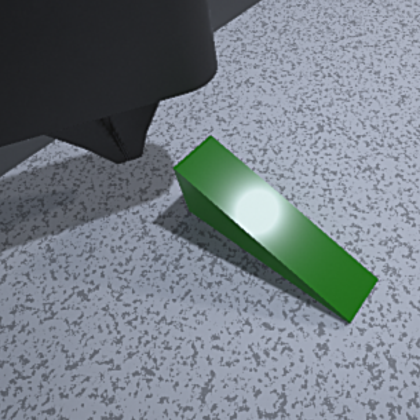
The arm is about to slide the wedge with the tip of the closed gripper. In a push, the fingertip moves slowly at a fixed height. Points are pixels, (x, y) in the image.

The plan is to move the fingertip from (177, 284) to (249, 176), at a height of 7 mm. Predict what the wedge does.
It slides, and turns clockwise by about 50° (seen from above).
